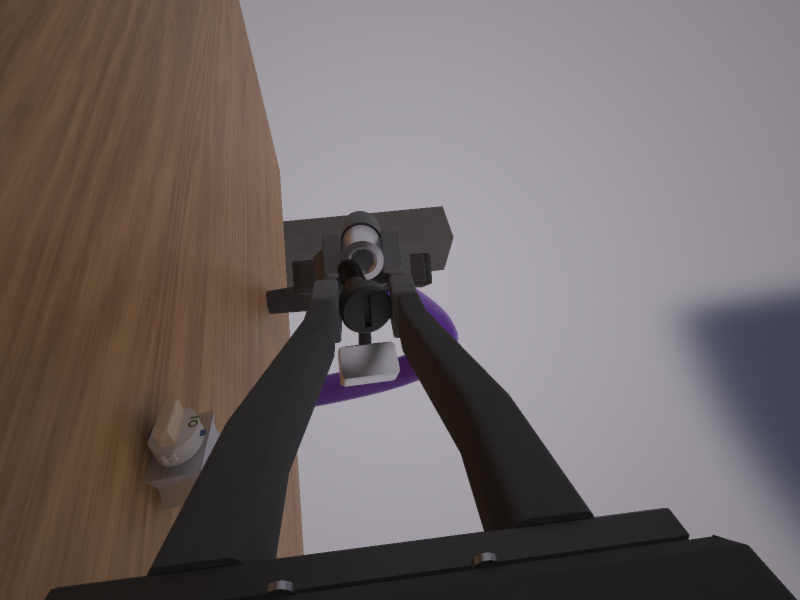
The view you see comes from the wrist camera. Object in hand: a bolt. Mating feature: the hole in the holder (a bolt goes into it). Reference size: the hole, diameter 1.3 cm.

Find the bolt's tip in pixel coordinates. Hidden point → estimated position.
x=348, y=269
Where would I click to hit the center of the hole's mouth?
x=362, y=261
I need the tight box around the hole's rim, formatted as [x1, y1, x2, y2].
[350, 250, 374, 271]
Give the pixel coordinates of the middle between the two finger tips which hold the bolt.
x=364, y=300
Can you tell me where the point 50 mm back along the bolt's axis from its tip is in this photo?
x=367, y=311
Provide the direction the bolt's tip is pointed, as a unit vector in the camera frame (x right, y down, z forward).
[-0.28, -0.43, 0.86]
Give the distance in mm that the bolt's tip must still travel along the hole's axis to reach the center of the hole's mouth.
7.3 mm
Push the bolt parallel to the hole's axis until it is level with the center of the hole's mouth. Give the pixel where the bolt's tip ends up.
x=348, y=263
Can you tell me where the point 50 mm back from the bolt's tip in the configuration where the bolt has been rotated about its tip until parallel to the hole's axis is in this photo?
x=347, y=314
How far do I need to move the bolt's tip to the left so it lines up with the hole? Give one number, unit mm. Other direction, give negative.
-8.0
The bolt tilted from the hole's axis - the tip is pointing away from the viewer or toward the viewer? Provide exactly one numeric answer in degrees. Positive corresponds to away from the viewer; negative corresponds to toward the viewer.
1
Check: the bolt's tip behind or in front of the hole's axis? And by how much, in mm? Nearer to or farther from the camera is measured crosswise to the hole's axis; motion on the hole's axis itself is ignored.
behind, 1.5 mm
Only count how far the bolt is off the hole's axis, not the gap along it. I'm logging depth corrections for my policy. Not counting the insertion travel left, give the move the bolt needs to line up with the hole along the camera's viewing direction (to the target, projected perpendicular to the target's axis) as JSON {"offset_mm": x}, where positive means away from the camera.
{"offset_mm": -1.5}
